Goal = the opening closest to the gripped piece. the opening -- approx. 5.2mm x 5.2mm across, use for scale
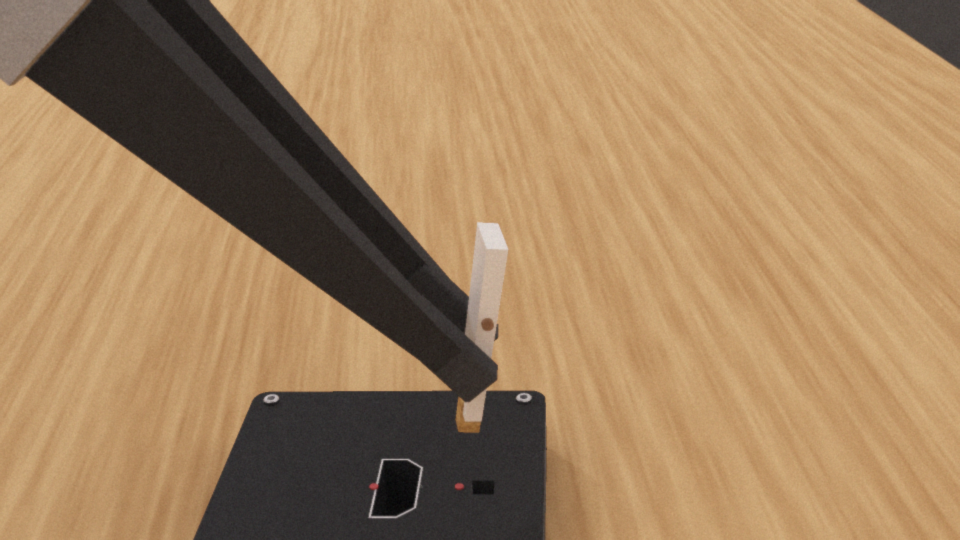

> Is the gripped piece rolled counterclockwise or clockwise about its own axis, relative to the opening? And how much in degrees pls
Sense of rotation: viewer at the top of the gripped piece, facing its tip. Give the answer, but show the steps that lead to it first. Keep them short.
Across its tip, its midline runs from (456, 426) to (477, 426)
Matched to the opening, that would run from (456, 425) to (477, 428)
So it's rolled about 12° counterclockwise
So: 12 deg counterclockwise
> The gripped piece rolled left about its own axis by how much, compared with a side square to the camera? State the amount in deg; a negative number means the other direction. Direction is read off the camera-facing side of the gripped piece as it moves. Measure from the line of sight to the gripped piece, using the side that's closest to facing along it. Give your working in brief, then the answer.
Across its tip, its midline runs from (456, 426) to (477, 426)
Square to the camera, that would run from (456, 425) to (477, 428)
So it's rolled about 12° right
So: -12
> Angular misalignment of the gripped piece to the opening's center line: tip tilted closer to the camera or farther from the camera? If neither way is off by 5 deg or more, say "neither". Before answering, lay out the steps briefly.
Tip at (467, 426)
30 mm back along its center line: (482, 308)
If it were straight, that would be at (460, 307)
The difference has a component of 0.0 px closer to the camera
At about 2.21 px/mm, that's 0.0 / 2.21 = 0.0 mm
Its top leans asin(0.0 / 30) = 0° that way
So: neither
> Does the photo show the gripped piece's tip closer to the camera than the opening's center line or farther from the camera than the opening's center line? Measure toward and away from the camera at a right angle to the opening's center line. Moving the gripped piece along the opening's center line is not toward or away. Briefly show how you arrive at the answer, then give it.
Tip at (467, 426), opening at (482, 487)
Gap along the axis ≈ 16.0 mm
Pushed straight in, it lands at (470, 485)
Its miss has a component of 2.8 px farther from the camera
Scale that way ≈ 2.64 px/mm
Offset = 2.8 / 2.64 = 1.1 mm
So: farther
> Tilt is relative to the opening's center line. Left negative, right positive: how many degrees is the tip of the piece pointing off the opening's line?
-9°
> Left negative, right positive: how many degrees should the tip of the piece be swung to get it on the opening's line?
9°
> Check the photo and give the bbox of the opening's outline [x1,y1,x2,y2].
[470, 480, 494, 494]
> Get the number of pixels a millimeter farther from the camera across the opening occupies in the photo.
2.6
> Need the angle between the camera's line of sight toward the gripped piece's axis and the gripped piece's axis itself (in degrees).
57
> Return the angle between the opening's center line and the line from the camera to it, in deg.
54
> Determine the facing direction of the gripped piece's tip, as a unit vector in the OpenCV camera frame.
[-0.12, 0.89, 0.43]
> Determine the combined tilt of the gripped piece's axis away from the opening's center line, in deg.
9
